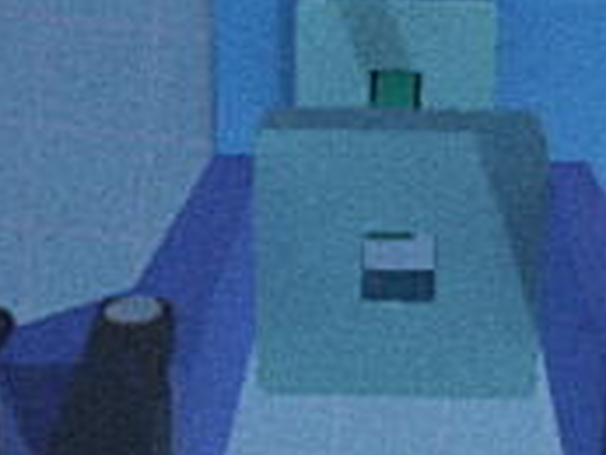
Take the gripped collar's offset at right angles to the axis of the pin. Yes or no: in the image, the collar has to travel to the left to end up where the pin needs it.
Yes

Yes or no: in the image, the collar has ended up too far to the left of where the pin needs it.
No
